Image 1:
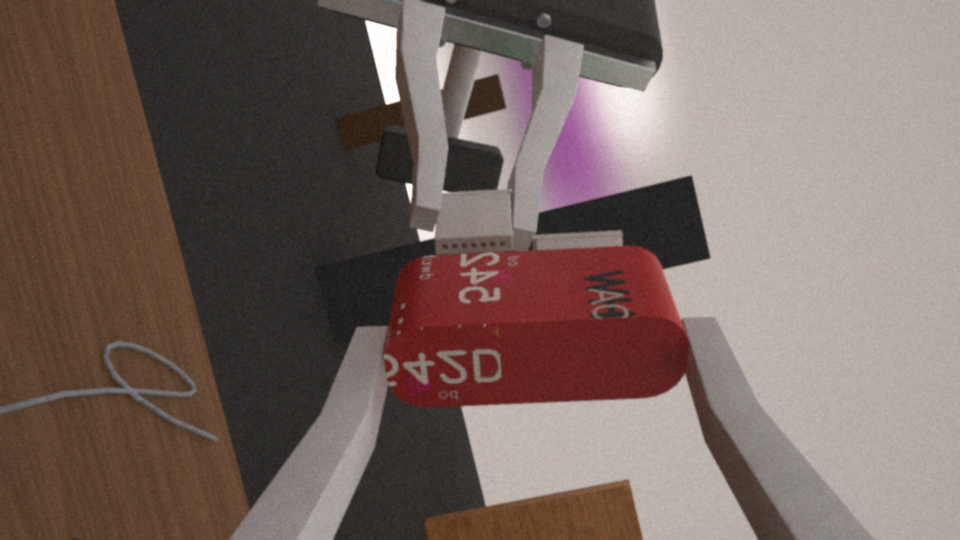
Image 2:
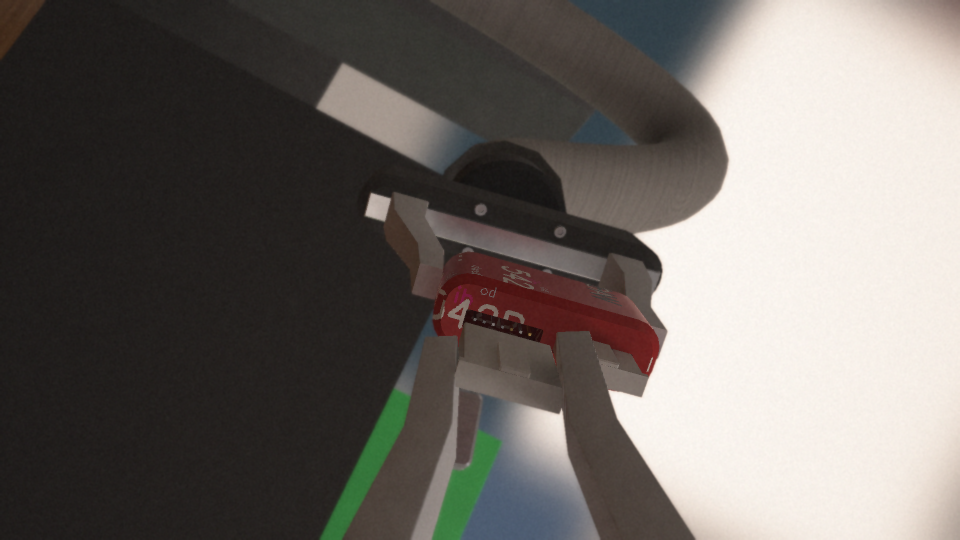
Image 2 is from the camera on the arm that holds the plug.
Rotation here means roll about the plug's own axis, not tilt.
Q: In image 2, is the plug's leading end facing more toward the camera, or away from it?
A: away
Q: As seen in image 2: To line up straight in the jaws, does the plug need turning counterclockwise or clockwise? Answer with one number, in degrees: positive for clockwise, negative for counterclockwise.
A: -18.7
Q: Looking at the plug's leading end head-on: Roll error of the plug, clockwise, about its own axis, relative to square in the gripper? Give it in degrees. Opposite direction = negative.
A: -18.7
